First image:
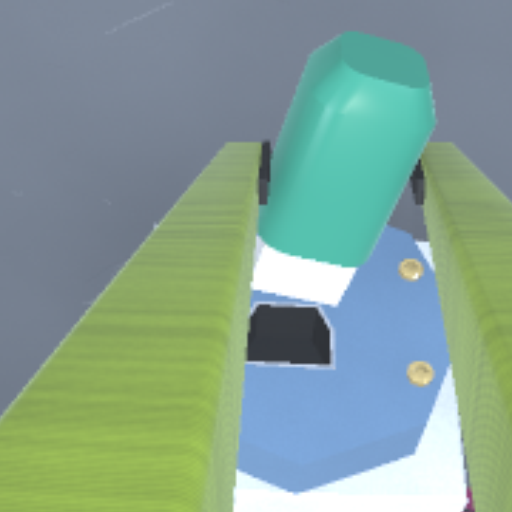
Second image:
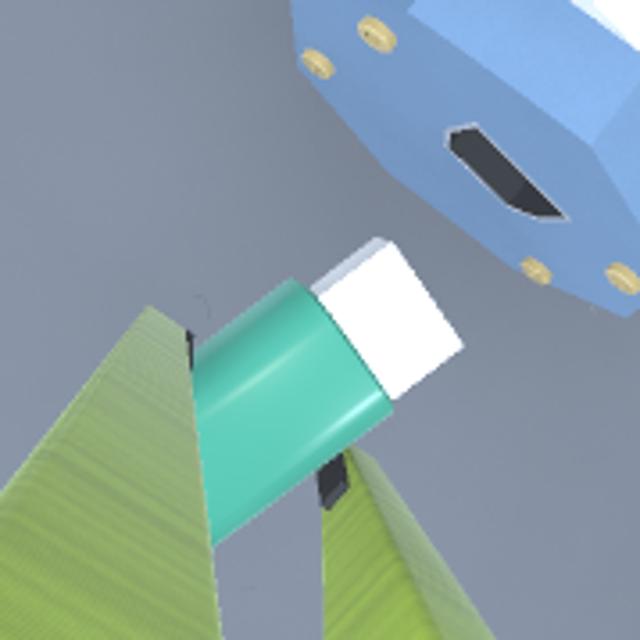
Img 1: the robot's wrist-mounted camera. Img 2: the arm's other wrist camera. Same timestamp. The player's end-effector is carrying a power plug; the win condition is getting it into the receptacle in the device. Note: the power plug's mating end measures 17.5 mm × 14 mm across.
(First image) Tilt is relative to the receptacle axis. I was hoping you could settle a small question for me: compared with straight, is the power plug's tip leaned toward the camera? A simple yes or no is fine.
Yes
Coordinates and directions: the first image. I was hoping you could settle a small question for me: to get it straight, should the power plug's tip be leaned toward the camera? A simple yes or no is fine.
No
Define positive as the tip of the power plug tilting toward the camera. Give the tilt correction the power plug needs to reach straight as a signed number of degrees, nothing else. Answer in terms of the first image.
-8
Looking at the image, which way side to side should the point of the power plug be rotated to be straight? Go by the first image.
Right
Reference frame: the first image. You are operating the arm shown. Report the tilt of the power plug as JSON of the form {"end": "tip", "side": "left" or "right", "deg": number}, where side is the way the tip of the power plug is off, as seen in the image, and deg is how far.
{"end": "tip", "side": "left", "deg": 12}
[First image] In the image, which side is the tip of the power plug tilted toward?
Left
